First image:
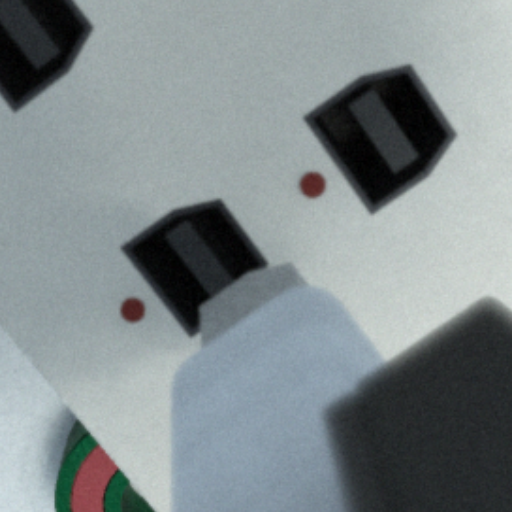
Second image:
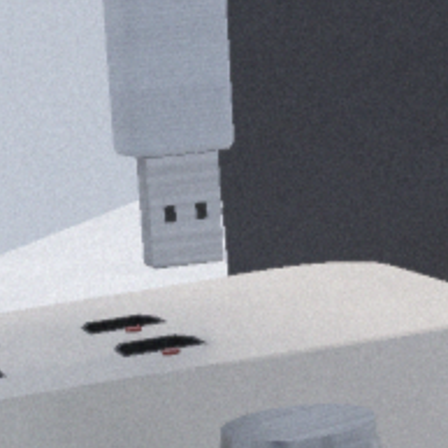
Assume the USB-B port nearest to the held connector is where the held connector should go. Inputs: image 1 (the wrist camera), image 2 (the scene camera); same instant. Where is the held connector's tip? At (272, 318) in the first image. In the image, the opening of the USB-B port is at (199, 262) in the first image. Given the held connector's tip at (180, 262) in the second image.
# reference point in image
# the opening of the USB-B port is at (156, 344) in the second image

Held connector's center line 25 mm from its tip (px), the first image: (305, 489)
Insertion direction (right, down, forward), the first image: [0.02, -0.36, 0.93]
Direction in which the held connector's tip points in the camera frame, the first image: [-0.01, -0.39, 0.92]
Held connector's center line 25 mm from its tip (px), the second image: (164, 25)
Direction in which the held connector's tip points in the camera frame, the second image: [0.09, 0.95, 0.31]
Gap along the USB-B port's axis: 8 mm
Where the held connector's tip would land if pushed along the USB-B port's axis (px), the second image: (187, 334)
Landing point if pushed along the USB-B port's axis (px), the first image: (267, 282)

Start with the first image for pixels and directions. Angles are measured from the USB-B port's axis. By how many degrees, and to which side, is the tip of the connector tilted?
2° to the left

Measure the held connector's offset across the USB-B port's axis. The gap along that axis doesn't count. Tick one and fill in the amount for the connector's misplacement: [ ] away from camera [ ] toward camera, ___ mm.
Away from camera, 2 mm

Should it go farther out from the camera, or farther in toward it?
Farther in toward the camera, 2 mm.

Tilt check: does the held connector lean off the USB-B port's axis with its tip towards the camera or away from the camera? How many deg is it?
Towards, 2°
